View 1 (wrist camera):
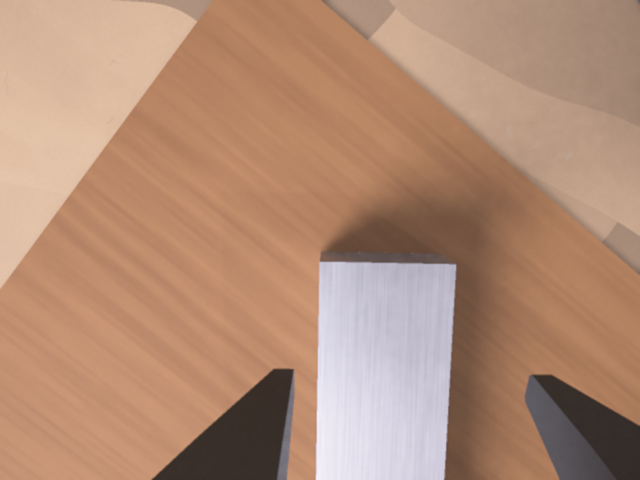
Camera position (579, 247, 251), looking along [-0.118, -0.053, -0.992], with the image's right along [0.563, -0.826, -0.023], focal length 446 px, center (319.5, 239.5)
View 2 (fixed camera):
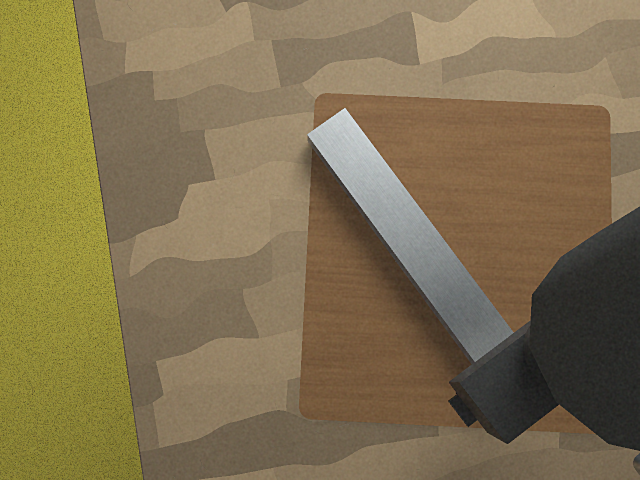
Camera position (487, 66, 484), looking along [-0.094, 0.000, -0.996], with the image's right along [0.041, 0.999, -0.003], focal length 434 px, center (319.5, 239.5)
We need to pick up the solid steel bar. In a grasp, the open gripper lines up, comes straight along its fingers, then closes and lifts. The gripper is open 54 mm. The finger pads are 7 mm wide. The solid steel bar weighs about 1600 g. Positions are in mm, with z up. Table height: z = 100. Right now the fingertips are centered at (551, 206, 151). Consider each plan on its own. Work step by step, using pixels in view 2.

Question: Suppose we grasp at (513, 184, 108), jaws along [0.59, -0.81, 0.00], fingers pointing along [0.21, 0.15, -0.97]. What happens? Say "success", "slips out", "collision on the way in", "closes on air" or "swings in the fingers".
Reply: Open fingertips: (436, 325) and (484, 286)
Their height above the table: 8 mm
Way in: clear.
The fingers overlap it by 14 mm from their tips.
Width at the pads: 40 mm
Once gripped, the pads press on it head-on.
Weight: about 1600 g
Center of mass: (415, 245)
That's more twist than the pads can resist.
Answer: swings in the fingers

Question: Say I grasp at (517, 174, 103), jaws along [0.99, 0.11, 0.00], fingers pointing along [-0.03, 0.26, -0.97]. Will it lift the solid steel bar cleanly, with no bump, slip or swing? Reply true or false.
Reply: Open fingertips: (442, 279) and (454, 342)
Their height above the table: 3 mm
Way in: a finger hits the solid steel bar at (439, 280).
Answer: false
